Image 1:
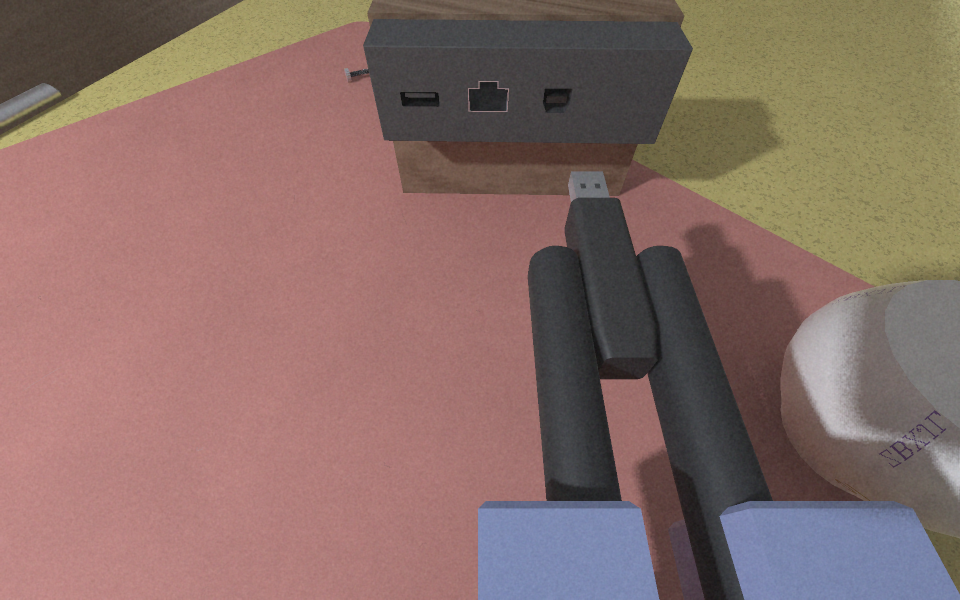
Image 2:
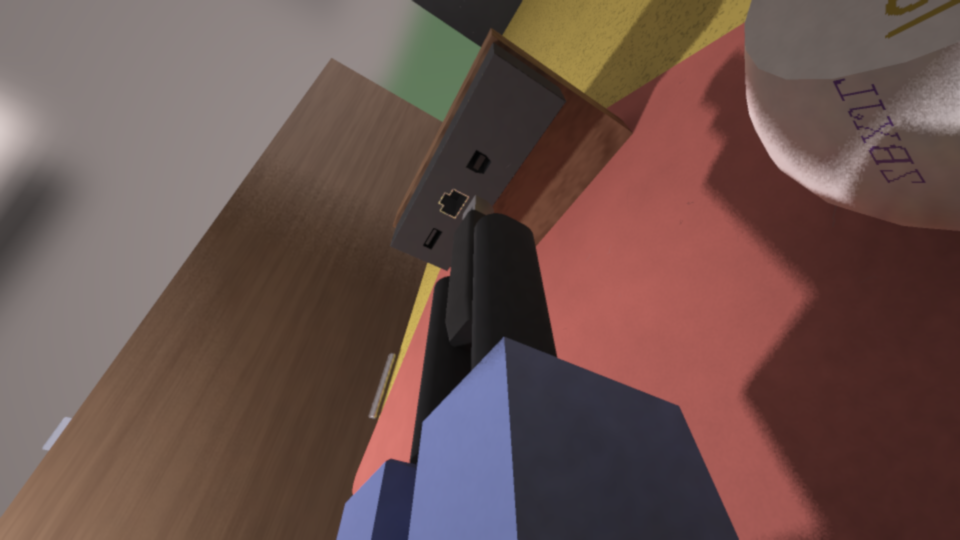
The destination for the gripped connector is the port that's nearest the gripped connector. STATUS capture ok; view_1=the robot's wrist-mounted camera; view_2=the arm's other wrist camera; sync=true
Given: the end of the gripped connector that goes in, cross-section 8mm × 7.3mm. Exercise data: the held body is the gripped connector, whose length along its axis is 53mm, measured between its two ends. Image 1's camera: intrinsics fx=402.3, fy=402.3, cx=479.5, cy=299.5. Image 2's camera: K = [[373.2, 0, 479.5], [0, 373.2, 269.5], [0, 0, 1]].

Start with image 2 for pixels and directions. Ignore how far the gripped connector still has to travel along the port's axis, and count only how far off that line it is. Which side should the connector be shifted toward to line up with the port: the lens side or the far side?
the far side

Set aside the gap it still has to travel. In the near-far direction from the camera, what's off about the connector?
It's too near the camera.
